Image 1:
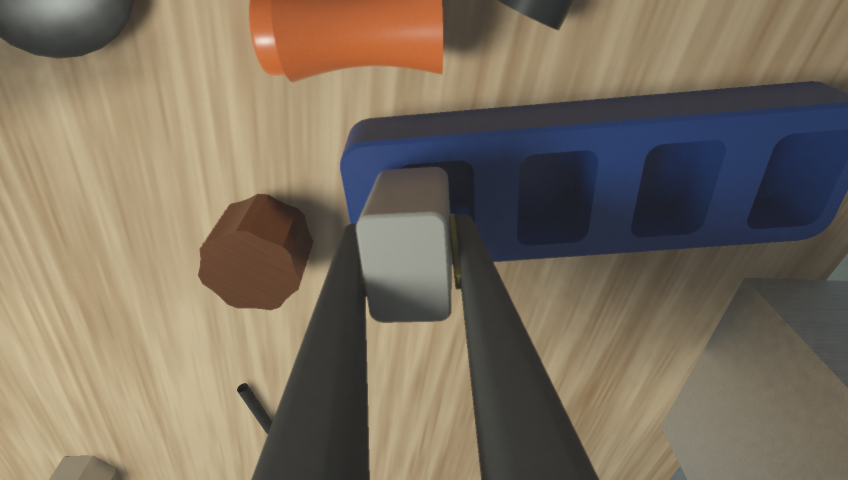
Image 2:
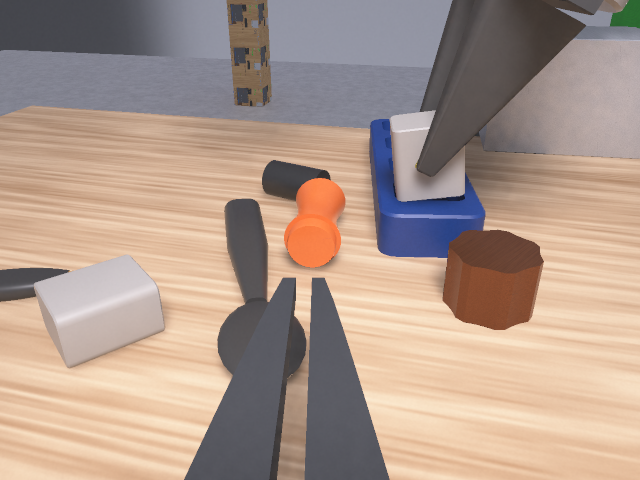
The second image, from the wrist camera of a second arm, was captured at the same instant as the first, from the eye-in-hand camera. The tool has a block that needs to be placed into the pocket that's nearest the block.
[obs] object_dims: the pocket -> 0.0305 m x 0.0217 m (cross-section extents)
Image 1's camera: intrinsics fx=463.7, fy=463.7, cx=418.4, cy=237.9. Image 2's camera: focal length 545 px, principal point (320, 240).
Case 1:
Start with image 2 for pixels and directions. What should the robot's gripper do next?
Tilt the block's tail end 6.9° right and 4.8° to the far side, pivoting on its leading end. Move the block 6.5 mm to the far side. Then guide it straight in.
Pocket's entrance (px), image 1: (437, 210)
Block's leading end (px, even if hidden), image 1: (415, 215)
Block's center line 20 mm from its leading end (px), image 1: (409, 248)
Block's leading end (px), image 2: (428, 189)
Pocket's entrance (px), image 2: (427, 190)
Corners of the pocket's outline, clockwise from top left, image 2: (392, 181), (458, 182), (466, 201), (395, 199)
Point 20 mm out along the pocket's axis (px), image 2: (432, 147)
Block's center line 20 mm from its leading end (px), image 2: (426, 146)
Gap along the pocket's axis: 3.2 mm
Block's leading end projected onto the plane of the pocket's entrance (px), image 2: (428, 196)
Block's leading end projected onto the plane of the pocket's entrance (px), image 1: (415, 209)
